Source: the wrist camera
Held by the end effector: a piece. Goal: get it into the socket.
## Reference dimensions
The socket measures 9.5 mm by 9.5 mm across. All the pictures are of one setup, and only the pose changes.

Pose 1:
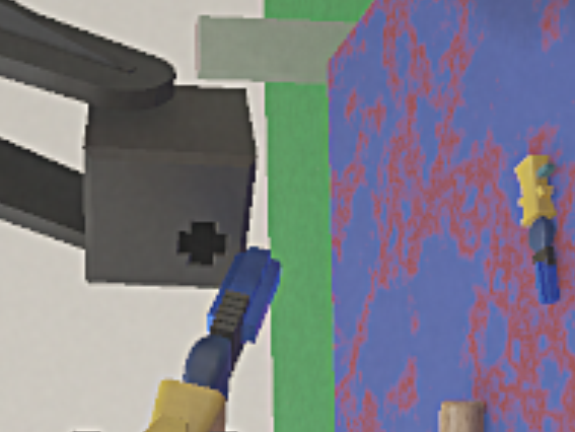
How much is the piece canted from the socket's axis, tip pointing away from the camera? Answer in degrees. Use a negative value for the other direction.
-5
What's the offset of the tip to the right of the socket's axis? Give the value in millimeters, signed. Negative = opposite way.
10.8
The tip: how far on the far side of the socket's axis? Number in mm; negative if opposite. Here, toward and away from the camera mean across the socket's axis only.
1.9
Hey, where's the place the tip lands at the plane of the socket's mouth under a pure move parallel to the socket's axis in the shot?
(257, 246)
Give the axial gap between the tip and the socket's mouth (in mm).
6.4

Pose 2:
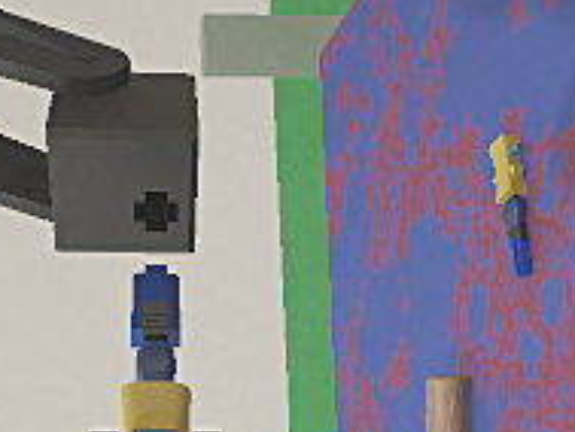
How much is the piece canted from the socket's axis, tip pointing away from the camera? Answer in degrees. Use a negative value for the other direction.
0
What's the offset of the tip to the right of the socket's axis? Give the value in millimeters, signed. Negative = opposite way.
0.0
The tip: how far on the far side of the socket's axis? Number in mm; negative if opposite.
0.0
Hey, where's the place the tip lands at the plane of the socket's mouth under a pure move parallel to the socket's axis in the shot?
(156, 212)
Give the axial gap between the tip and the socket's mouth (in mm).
27.7

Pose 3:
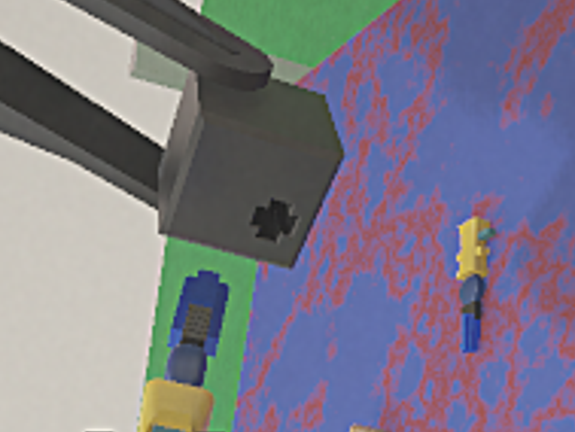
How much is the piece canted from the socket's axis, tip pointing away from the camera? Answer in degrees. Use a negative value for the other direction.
3
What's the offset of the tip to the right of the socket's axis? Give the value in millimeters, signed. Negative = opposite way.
-16.0
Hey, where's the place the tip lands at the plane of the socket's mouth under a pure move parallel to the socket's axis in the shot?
(202, 228)
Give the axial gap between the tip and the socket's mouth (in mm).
23.4

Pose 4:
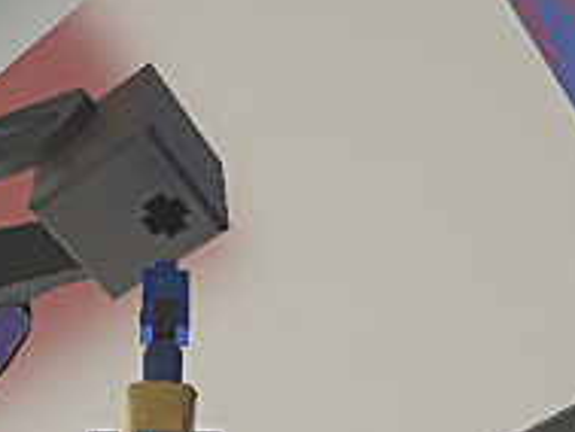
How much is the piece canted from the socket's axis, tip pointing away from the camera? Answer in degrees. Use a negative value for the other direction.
-1
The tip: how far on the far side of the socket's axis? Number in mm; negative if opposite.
2.7
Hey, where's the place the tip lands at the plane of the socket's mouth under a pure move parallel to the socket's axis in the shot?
(166, 227)
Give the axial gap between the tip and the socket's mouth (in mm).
19.2

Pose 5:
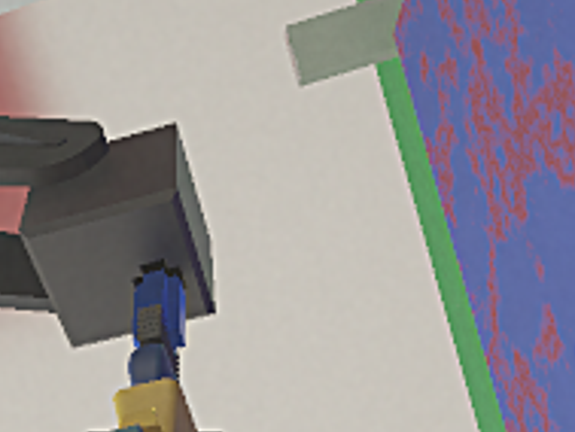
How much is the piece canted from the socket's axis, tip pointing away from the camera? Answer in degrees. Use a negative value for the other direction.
0
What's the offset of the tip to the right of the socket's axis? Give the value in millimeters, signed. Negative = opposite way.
0.1
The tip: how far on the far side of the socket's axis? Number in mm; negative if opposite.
0.0
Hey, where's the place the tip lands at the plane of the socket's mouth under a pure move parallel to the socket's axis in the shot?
(160, 283)
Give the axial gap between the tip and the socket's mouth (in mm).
1.5

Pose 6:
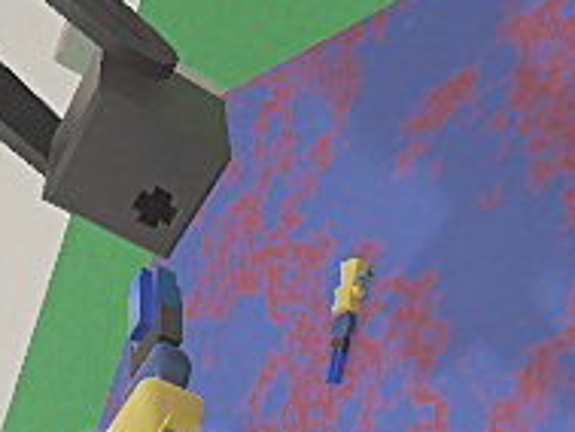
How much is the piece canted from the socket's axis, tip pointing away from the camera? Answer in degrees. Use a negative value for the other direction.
0
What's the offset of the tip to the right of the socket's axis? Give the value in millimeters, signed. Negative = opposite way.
0.0
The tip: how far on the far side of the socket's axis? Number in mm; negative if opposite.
0.0
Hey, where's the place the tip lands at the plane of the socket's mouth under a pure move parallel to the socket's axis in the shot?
(156, 209)
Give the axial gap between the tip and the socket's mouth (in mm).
30.0

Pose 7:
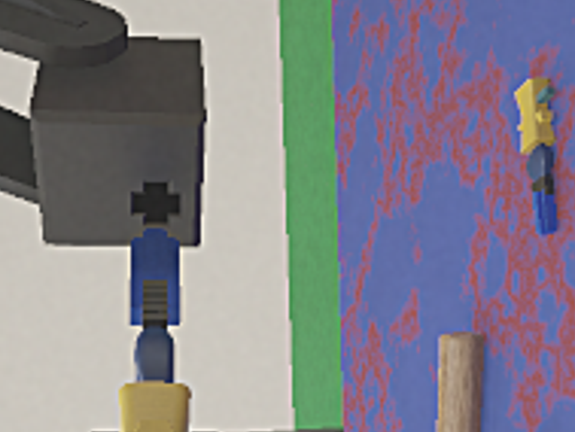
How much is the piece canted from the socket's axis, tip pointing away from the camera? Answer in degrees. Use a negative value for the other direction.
-5
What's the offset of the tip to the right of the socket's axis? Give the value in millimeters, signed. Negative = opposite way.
-0.3
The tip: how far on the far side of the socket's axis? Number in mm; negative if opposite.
2.7
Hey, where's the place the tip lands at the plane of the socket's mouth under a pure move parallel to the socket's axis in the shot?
(155, 216)
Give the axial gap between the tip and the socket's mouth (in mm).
9.5

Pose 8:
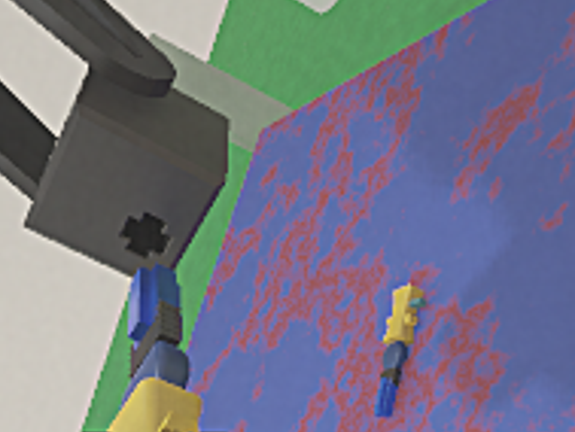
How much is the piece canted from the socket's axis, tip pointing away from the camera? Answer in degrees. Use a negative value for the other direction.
-1
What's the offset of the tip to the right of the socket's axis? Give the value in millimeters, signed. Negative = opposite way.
3.3
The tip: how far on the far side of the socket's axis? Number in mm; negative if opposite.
3.5
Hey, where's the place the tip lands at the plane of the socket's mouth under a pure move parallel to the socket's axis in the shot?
(159, 254)
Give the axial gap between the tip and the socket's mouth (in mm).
10.5
